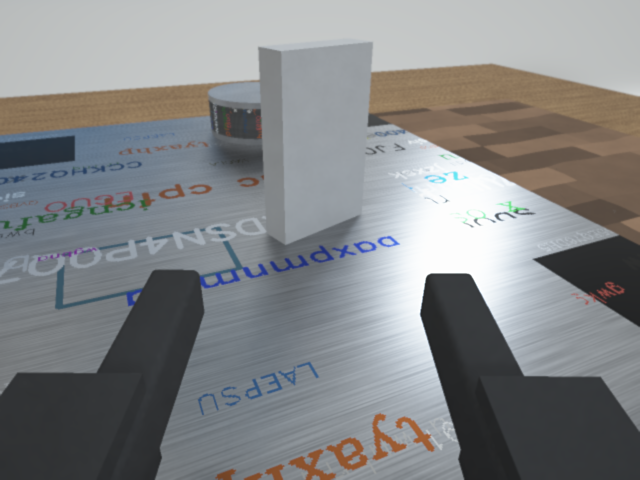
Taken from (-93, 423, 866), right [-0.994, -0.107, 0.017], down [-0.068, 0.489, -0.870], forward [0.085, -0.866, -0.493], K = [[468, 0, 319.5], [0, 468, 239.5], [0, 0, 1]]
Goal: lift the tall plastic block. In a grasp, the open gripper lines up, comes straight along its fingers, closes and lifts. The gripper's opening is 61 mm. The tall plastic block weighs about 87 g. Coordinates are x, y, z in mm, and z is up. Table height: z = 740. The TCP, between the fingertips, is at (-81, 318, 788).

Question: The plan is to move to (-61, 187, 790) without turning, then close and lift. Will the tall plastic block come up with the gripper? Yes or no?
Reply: Yes
